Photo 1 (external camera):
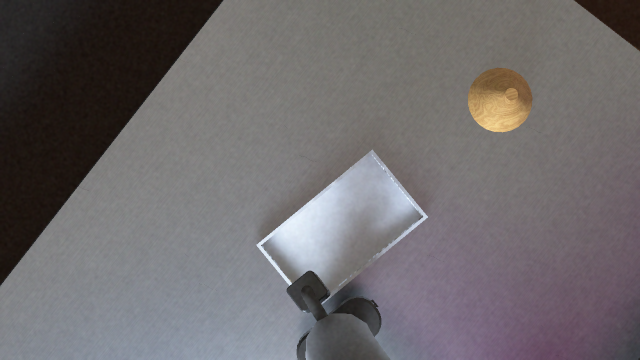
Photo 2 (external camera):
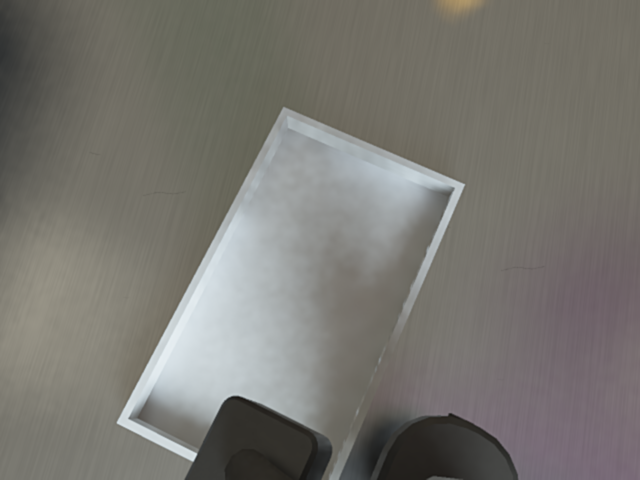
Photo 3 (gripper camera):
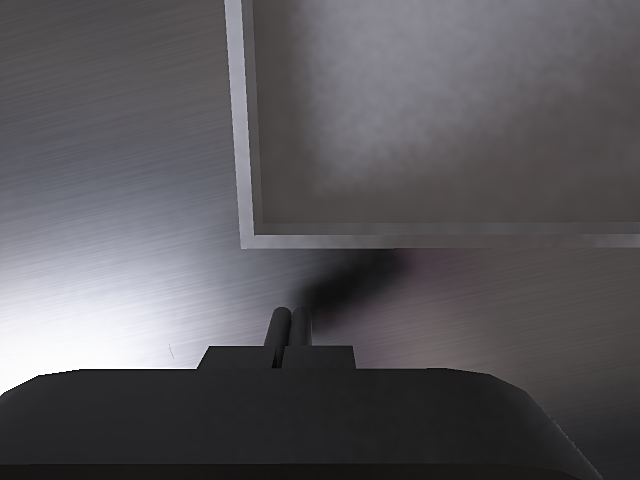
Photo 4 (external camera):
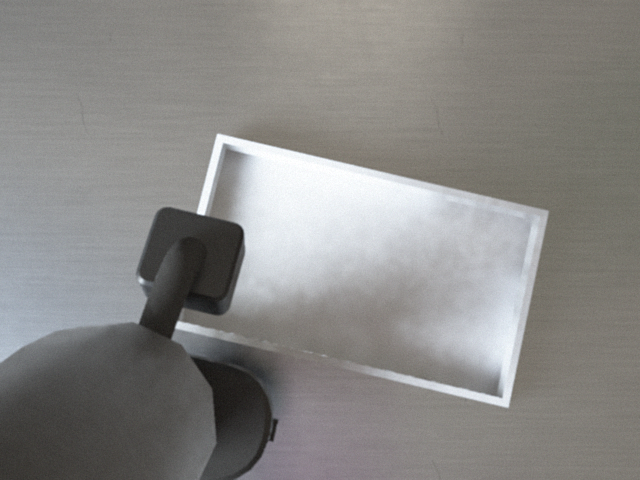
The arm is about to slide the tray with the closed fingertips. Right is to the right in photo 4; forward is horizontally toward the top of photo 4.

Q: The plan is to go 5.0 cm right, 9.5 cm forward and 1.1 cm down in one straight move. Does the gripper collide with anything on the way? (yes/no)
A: yes
